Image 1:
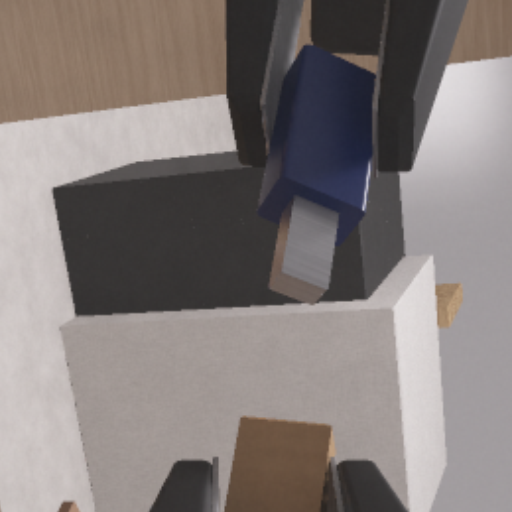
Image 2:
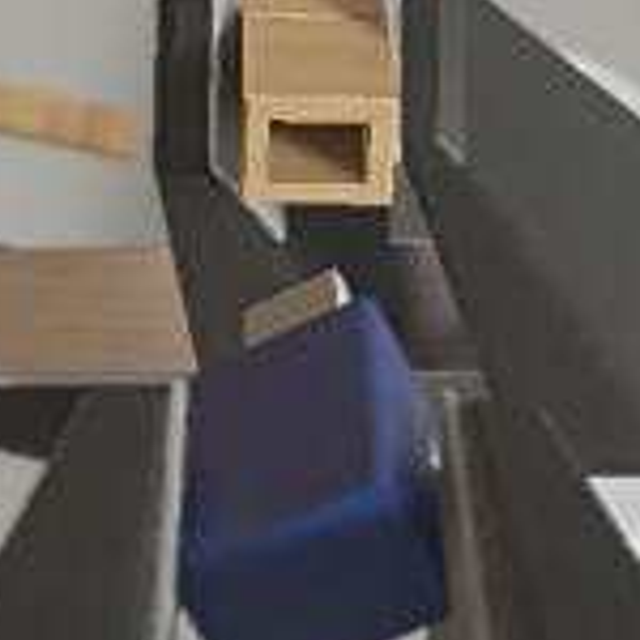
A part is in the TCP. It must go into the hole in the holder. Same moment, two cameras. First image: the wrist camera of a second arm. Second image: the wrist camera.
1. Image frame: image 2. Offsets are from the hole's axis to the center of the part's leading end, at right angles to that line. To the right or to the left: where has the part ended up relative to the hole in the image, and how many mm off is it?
To the left, 1.8 mm
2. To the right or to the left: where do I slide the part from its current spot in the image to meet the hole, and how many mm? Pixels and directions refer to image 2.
To the right, 1.8 mm
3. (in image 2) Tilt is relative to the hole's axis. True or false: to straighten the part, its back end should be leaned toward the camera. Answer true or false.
false
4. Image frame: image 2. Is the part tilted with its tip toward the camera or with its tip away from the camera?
It's tilted 9° with its tip away from the camera.
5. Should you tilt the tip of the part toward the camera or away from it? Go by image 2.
toward
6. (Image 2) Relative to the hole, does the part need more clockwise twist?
Yes.
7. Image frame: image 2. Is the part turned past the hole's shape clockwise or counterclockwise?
counterclockwise
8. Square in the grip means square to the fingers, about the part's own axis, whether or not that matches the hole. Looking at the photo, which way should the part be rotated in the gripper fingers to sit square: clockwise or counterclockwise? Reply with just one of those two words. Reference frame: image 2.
clockwise
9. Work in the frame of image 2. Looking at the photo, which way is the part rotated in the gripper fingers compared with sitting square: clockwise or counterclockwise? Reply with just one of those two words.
counterclockwise
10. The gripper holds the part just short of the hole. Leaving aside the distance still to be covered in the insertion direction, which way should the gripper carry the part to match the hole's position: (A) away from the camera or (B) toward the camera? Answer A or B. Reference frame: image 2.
B
